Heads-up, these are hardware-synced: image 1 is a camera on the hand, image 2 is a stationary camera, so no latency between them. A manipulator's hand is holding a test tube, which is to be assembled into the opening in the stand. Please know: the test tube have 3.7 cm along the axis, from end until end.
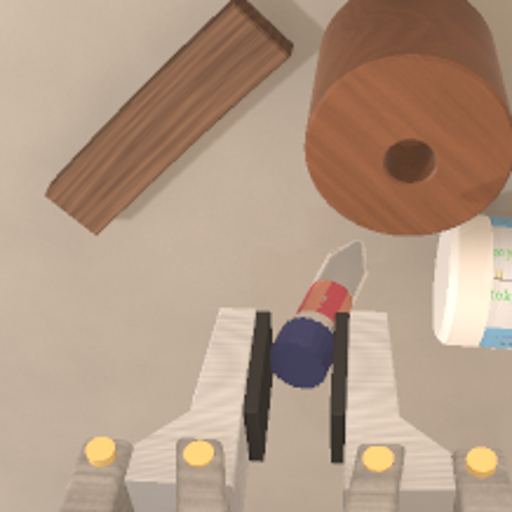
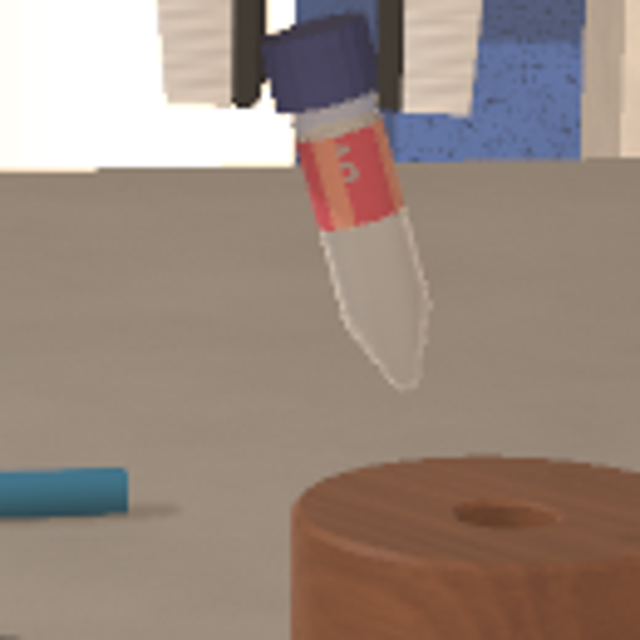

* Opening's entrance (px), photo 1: (410, 162)
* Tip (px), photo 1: (358, 243)
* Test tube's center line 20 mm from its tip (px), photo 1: (326, 305)
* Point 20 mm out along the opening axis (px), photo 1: (412, 217)
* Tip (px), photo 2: (407, 389)
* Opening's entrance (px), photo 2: (507, 513)
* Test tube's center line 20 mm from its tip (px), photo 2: (355, 194)
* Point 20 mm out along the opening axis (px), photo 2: (513, 321)
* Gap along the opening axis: 15.1 mm
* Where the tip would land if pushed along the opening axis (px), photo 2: (404, 537)
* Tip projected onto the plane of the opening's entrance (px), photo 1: (360, 201)

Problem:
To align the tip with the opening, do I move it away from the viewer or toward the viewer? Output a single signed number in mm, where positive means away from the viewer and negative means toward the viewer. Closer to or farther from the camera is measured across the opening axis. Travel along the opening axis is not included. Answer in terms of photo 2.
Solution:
10.0

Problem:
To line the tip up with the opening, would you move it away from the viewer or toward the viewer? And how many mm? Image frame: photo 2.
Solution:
10.0 mm away

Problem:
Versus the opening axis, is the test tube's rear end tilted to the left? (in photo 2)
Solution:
Yes

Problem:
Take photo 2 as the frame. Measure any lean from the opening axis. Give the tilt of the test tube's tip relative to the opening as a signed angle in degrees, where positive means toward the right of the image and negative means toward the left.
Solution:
+16°

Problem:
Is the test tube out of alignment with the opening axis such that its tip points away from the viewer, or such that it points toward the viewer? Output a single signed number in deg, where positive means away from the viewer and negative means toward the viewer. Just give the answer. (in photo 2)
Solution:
1

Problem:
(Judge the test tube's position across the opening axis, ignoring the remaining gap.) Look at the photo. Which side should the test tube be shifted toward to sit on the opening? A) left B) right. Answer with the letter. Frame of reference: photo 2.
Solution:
B

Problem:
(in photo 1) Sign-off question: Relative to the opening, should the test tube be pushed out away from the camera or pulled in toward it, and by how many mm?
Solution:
In toward the camera, 9.8 mm

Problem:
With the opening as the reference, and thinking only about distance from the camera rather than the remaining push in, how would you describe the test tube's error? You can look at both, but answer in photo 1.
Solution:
Further from the camera than the target
